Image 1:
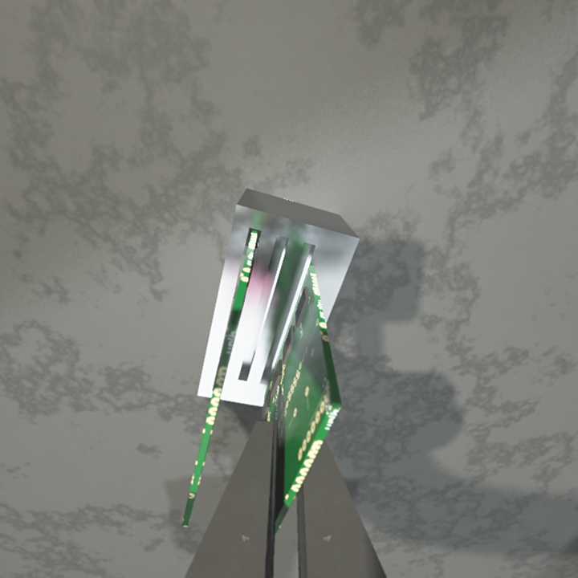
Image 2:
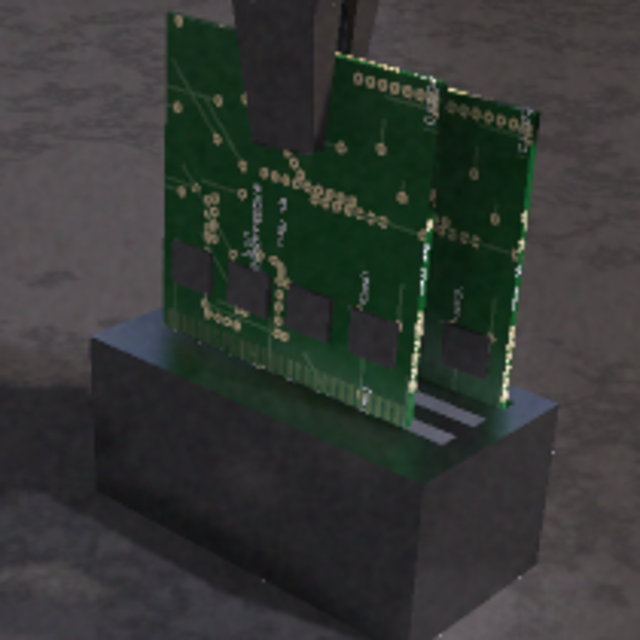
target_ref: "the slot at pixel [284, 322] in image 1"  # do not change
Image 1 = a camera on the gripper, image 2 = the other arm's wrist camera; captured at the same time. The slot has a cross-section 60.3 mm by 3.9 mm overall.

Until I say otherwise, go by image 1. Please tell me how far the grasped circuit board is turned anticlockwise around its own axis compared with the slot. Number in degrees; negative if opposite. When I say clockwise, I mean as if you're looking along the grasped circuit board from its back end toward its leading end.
0
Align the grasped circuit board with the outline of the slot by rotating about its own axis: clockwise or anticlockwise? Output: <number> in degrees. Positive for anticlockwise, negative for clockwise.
0
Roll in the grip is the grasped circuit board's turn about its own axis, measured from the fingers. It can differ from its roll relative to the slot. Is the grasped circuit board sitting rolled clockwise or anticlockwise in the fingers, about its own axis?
Clockwise
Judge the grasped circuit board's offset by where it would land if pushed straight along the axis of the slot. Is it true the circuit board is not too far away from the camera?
No
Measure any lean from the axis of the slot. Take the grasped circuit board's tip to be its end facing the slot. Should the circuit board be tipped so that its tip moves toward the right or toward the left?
Its tip should move toward the left.
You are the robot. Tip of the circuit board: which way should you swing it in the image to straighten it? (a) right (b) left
b
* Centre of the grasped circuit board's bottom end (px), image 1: (286, 337)
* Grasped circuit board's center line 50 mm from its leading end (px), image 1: (284, 475)
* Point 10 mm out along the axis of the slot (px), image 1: (284, 339)
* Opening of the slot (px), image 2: (311, 382)
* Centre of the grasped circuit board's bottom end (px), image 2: (279, 373)
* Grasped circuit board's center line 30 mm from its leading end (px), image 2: (288, 208)
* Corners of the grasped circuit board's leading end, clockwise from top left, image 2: (165, 327), (172, 324), (407, 425), (401, 428)
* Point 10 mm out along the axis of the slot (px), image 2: (313, 330)
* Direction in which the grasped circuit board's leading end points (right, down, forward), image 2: [-0.06, 0.87, 0.49]
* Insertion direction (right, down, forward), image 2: [-0.04, 0.86, 0.52]
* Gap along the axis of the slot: 0.1 cm
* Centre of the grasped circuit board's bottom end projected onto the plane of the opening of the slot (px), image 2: (279, 376)
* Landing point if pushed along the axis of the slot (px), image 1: (286, 336)
